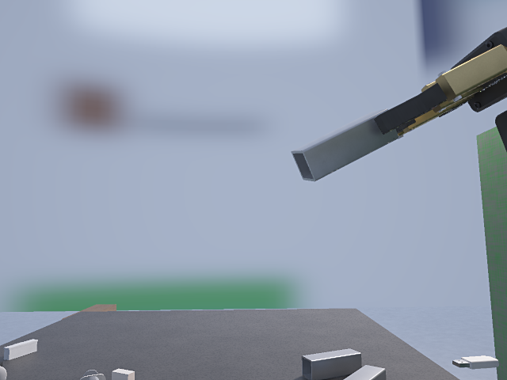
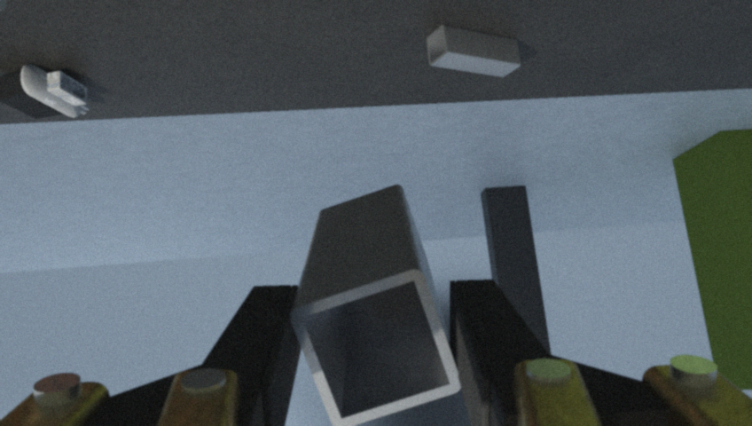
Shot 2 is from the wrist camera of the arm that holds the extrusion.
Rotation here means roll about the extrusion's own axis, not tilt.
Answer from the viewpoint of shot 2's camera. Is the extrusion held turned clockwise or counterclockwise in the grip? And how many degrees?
counterclockwise, 18°

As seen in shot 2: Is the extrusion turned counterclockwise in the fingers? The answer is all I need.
yes

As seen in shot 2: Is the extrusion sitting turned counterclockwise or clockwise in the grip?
counterclockwise
